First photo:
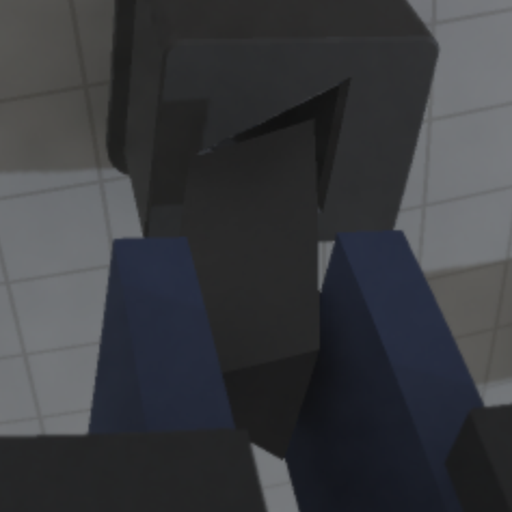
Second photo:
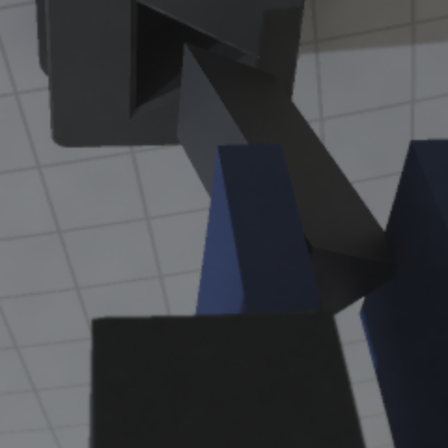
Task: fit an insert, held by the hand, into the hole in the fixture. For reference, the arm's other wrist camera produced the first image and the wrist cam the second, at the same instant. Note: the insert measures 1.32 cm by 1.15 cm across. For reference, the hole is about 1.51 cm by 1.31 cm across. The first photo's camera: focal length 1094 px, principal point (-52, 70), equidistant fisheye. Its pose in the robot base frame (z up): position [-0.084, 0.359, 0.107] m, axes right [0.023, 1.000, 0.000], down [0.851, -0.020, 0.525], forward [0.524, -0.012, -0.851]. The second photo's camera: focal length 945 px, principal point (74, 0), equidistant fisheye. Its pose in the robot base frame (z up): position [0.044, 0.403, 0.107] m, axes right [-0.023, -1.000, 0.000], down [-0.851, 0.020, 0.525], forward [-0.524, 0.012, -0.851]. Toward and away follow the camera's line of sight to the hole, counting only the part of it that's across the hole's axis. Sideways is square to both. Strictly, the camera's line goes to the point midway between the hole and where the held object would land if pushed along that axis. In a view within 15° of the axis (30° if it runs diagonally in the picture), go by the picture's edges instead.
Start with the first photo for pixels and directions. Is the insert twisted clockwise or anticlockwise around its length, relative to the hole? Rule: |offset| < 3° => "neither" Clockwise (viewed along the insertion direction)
neither
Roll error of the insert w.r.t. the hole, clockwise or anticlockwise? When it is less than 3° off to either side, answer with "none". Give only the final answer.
none
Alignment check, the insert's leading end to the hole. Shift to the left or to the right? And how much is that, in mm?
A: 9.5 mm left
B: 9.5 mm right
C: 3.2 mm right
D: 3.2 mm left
C
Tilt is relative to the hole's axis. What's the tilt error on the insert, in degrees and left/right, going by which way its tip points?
13° right
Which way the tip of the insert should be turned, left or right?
It should be turned to the left.
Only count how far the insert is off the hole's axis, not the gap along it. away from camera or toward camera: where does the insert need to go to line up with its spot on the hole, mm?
away from camera, 2.5 mm
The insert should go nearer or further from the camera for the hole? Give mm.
Further, 2.5 mm.
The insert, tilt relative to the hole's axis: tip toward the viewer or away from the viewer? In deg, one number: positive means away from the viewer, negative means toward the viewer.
7
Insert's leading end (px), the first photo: (264, 168)
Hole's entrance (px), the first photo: (290, 150)
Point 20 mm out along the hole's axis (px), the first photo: (344, 279)
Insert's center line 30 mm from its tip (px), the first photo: (253, 388)
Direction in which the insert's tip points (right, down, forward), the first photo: [0.25, -0.50, 0.83]
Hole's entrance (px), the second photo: (174, 59)
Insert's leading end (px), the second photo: (212, 85)
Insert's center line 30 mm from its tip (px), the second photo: (330, 276)
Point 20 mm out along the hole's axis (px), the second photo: (191, 176)
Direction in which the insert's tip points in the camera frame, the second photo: [-0.25, -0.51, 0.82]
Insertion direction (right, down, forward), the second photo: [0.00, -0.52, 0.85]
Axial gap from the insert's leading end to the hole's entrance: 4.0 mm
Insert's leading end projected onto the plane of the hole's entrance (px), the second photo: (208, 64)
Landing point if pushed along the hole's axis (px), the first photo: (255, 145)
